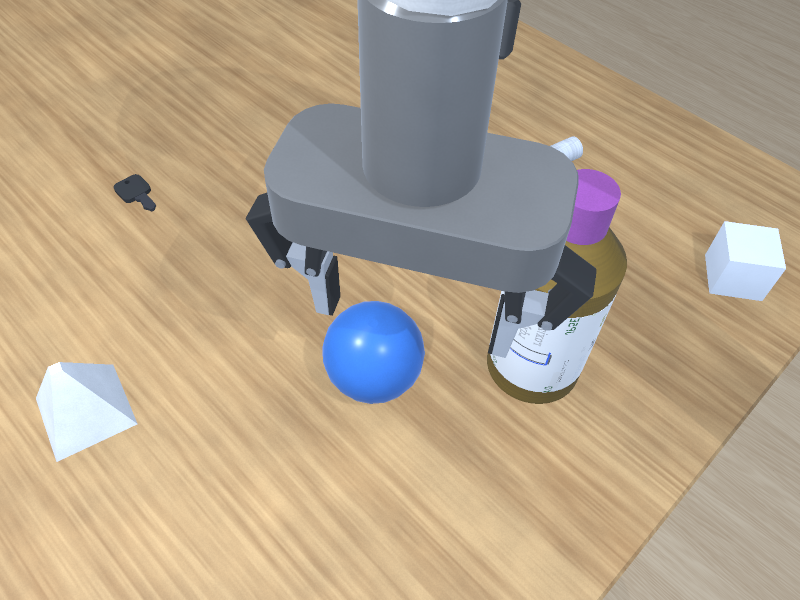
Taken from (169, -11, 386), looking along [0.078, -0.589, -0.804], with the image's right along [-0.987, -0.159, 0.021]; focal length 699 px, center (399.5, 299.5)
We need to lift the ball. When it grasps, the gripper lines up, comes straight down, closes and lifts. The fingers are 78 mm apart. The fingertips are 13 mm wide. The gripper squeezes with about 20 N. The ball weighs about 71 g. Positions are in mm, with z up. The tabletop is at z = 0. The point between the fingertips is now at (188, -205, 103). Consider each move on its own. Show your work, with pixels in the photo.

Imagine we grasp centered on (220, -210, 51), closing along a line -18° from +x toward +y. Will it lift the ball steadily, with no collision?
Open fingertips: (293, 333) and (415, 389)
Their height above the table: 51 mm
Way in: clear.
The fingers overlap it by 5 mm from their tips.
They meet a corner or a slope.
That's too steep for friction to hold.
Answer: No

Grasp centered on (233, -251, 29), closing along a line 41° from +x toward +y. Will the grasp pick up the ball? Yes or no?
Open fingertips: (290, 347) and (400, 294)
Their height above the table: 29 mm
Way in: clear.
The fingers overlap it by 21 mm from their tips.
They meet a corner or a slope.
That's too steep for friction to hold.
Answer: No
